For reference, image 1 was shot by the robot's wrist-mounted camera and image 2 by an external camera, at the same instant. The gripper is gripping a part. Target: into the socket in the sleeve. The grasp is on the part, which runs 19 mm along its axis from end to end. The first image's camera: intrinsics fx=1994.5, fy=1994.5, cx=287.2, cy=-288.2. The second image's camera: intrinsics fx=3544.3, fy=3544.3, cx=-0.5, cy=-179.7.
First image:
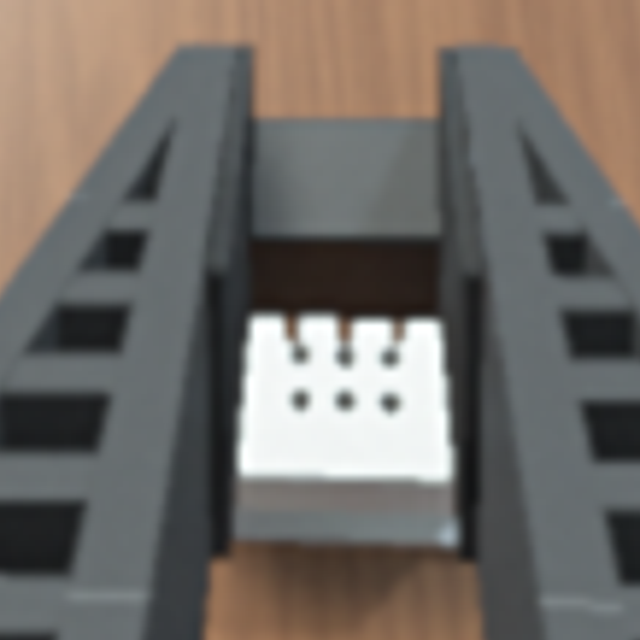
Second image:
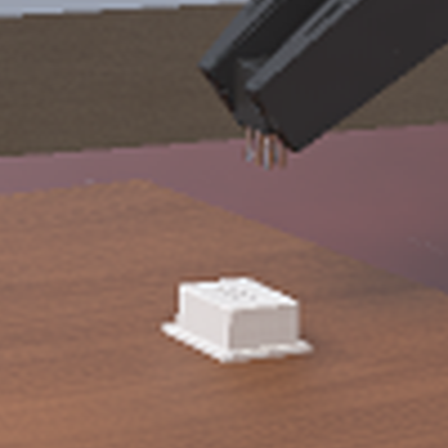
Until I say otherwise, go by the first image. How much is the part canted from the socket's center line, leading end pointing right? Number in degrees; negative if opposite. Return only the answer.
3
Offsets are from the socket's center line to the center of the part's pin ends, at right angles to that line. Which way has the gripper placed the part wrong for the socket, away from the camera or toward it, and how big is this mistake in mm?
Toward the camera, 4.2 mm.
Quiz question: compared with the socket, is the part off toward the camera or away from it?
Toward it
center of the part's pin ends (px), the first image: (345, 309)
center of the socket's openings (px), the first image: (346, 379)
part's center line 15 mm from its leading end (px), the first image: (345, 209)
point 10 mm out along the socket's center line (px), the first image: (353, 333)
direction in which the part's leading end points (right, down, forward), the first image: [0.02, 0.63, 0.77]
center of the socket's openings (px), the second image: (238, 293)
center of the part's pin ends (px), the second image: (265, 163)
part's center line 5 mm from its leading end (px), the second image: (266, 137)
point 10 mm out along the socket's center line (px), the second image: (240, 242)
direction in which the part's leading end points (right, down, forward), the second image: [-0.03, 0.98, 0.19]
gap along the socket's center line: 2.55 cm
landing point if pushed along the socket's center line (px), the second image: (260, 292)
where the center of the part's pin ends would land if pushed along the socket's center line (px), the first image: (327, 431)
